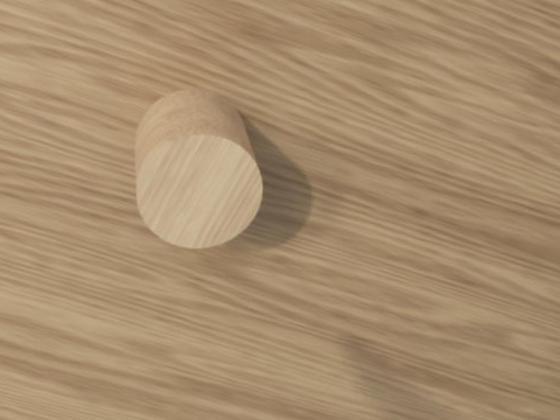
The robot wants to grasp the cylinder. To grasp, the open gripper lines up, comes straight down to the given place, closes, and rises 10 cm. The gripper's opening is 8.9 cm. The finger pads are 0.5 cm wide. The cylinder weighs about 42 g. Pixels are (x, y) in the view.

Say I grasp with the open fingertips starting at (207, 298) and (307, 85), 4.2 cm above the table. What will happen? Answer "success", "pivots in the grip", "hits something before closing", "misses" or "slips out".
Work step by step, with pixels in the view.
Way in: clear.
The fingers overlap it by 0.4 cm from their tips.
They meet a corner or a slope.
That's too steep for friction to hold.
Answer: slips out
